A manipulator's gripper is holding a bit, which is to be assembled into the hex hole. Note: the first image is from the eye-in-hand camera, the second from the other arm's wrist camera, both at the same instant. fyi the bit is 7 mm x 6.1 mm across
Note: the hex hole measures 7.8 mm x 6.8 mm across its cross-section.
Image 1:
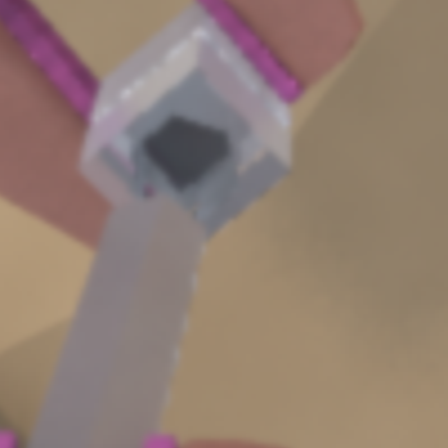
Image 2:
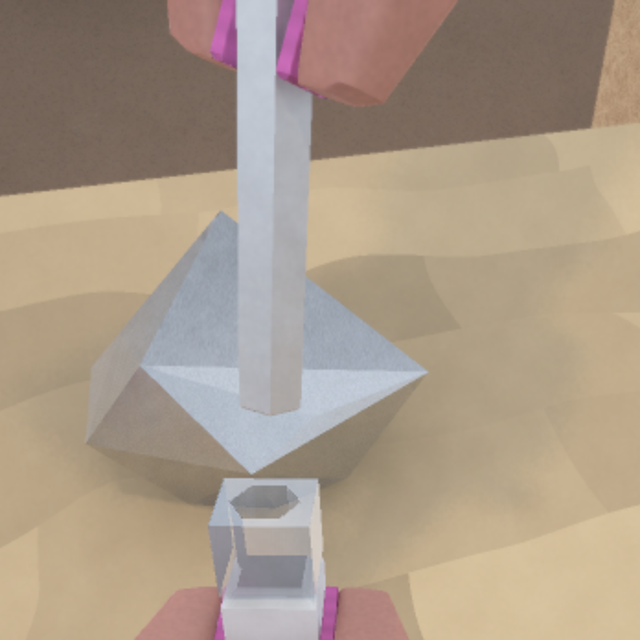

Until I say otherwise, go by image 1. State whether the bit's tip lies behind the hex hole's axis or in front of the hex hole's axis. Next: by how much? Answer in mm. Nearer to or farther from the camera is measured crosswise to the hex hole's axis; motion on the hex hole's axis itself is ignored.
1.1 mm behind
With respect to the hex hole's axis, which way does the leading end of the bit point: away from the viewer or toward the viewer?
toward
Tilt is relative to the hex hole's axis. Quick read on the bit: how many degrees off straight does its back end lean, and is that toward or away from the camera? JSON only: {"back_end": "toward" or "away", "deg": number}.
{"back_end": "away", "deg": 4.9}
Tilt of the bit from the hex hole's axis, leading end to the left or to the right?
right
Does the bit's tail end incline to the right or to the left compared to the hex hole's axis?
left
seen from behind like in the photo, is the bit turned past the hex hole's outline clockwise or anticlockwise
clockwise
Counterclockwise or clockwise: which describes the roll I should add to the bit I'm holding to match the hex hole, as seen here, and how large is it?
Counterclockwise, 22.0°.
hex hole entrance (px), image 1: [184, 169]
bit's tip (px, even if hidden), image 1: [155, 240]
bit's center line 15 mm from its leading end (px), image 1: [124, 345]
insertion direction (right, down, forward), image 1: [-0.05, -0.36, 0.93]
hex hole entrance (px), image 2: [265, 501]
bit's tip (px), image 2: [269, 402]
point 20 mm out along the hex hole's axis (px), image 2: [245, 327]
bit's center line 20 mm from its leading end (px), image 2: [272, 199]
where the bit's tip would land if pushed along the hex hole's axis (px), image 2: [279, 502]
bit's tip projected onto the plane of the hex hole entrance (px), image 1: [164, 182]
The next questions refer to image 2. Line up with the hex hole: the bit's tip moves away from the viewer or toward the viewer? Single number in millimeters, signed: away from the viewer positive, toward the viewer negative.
+0.5
